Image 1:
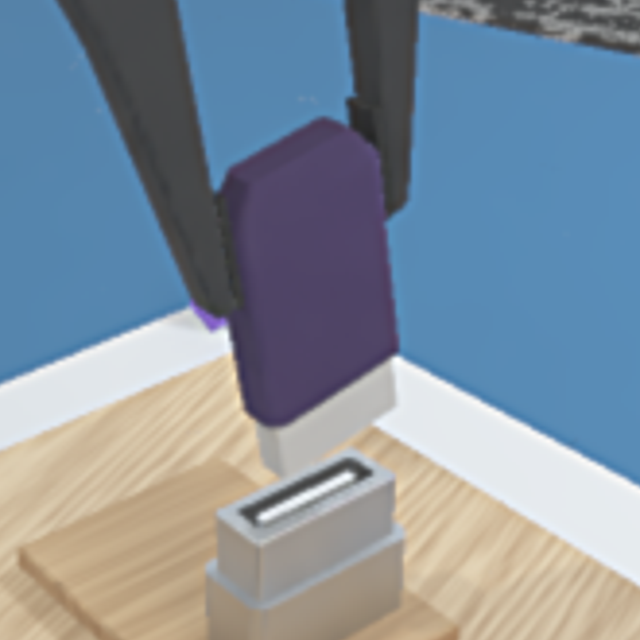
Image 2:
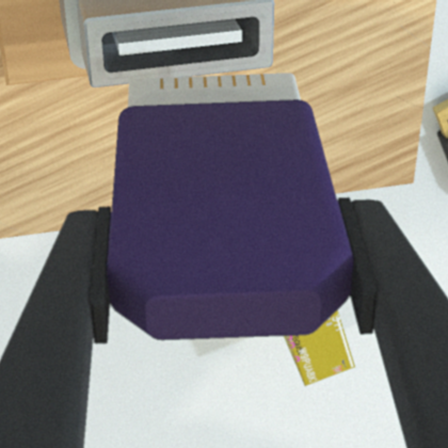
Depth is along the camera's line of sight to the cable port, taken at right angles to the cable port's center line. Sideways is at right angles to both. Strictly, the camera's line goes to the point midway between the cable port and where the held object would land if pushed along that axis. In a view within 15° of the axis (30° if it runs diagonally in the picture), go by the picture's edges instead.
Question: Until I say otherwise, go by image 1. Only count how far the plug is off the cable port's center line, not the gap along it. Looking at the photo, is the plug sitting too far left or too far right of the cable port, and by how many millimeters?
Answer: Too far right, 3.7 mm

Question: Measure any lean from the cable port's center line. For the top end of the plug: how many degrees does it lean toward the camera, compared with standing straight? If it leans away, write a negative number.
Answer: +6°

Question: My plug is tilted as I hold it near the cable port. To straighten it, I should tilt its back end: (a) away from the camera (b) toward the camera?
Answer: a

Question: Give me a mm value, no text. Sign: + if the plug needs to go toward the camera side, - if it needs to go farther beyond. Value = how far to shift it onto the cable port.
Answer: -0.8

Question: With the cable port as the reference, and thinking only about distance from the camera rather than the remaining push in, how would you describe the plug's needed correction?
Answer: Further from the camera

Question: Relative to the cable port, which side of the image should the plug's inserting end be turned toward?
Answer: Left

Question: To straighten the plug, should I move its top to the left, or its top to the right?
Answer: Top to the right
